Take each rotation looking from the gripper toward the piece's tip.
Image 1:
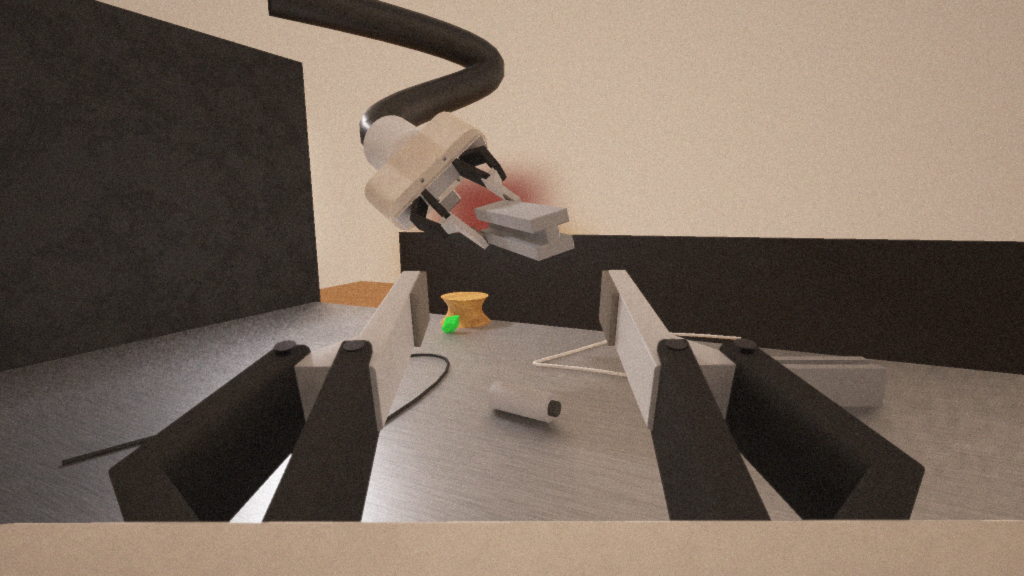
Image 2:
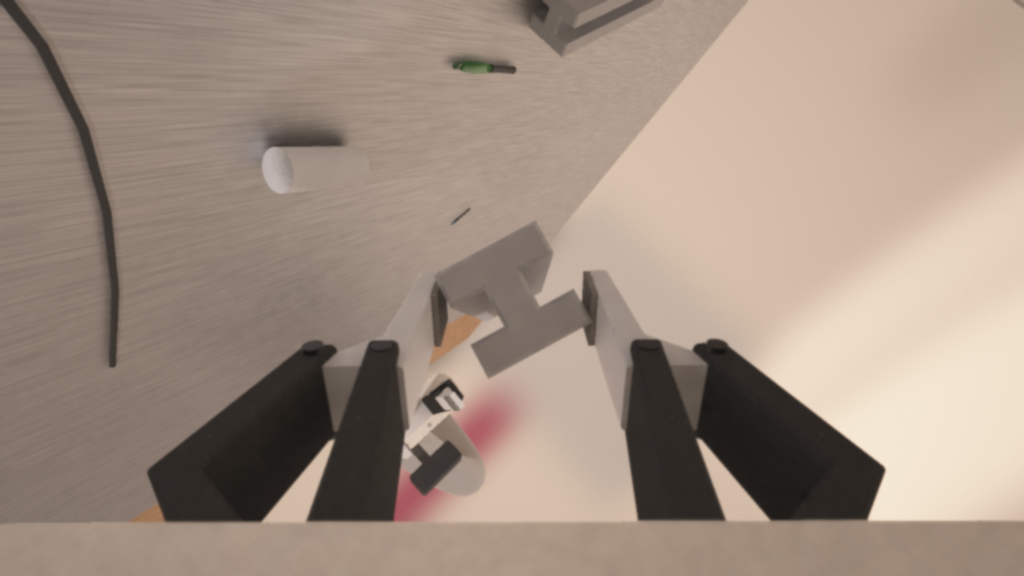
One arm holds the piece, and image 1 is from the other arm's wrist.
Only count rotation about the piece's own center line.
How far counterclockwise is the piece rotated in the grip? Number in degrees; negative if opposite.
28
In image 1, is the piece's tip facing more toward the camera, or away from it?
Toward
